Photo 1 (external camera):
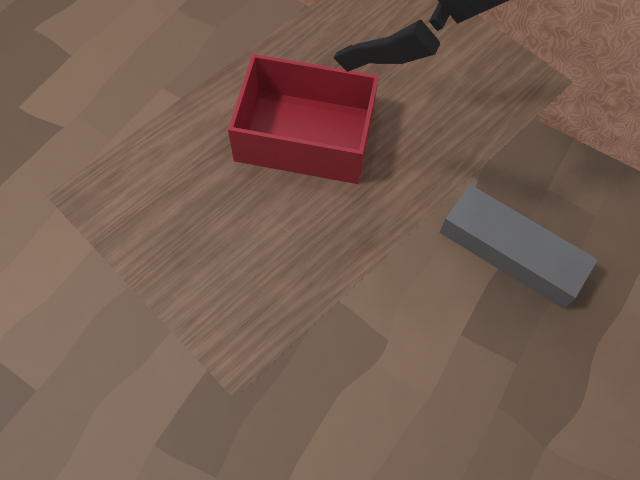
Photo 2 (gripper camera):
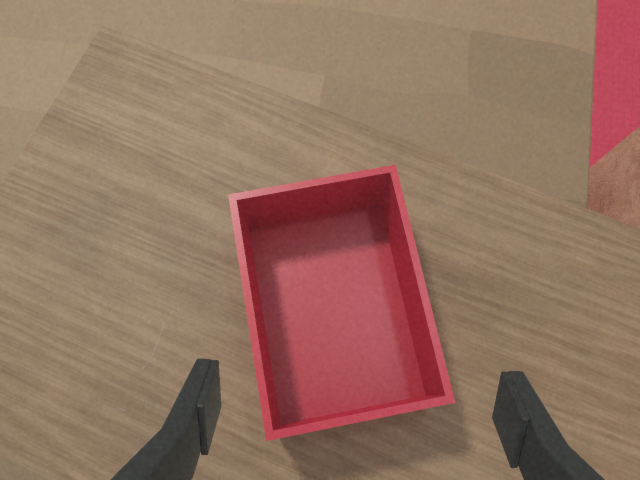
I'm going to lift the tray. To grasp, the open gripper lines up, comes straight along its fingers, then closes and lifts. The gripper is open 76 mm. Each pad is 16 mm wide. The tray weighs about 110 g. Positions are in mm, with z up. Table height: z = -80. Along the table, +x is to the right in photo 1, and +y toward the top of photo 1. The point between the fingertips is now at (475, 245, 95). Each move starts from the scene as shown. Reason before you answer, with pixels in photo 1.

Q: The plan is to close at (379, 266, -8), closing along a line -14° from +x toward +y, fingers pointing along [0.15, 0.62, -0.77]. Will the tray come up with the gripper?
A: Open fingertips: (213, 77) and (290, 94)
Their height above the table: 72 mm
Way in: clear.
Between the pads: nothing. They close 15 mm short of it.
Answer: No

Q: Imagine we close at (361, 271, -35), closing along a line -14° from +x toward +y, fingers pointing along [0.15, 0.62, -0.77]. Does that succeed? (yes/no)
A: Open fingertips: (199, 90) and (273, 106)
Their height above the table: 45 mm
Way in: clear.
The fingers overlap it by 20 mm from their tips.
Width at the pads: 4 mm
Once gripped, the pads press on it head-on.
Weight: about 110 g
Center of mass: (305, 122)
The pads can hold that.
Answer: yes
